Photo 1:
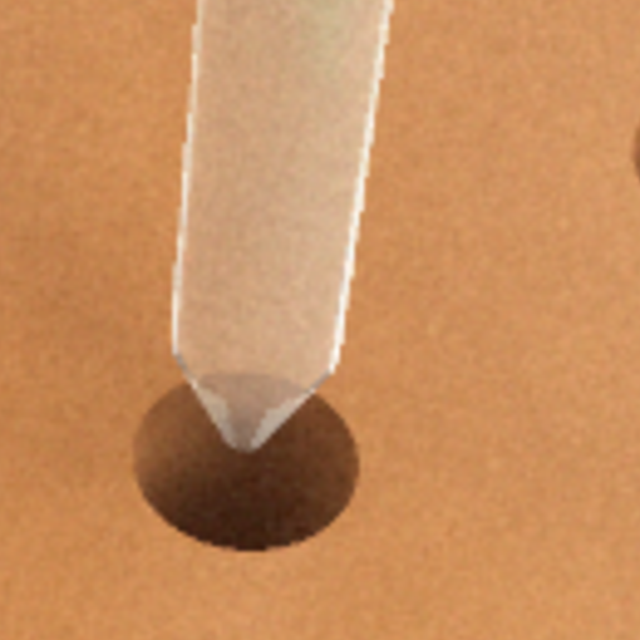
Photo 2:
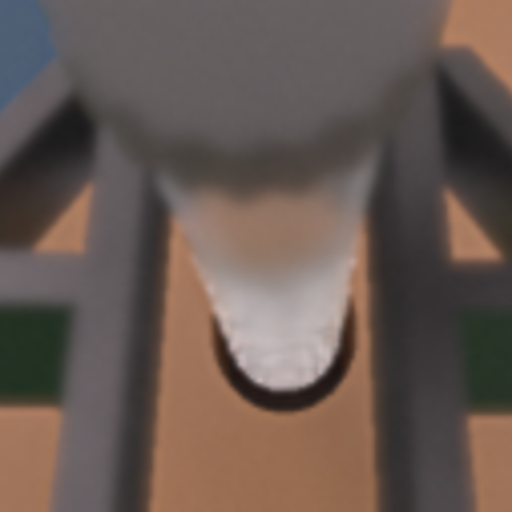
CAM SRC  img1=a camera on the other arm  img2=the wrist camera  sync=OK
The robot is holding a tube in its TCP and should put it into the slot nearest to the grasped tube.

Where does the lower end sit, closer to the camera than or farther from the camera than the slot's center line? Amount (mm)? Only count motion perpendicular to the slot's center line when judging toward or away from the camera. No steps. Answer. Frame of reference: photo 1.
Farther, 1 mm
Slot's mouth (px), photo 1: (245, 459)
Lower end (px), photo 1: (244, 434)
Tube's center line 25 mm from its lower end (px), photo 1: (284, 86)
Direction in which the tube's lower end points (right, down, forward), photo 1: [-0.04, 0.64, 0.77]
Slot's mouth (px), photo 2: (284, 329)
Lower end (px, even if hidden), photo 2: (285, 336)
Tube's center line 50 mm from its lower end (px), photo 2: (275, 237)
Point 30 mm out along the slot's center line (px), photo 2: (282, 277)
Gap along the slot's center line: 1 mm
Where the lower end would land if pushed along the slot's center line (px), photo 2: (285, 337)
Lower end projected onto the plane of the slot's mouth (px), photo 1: (242, 449)
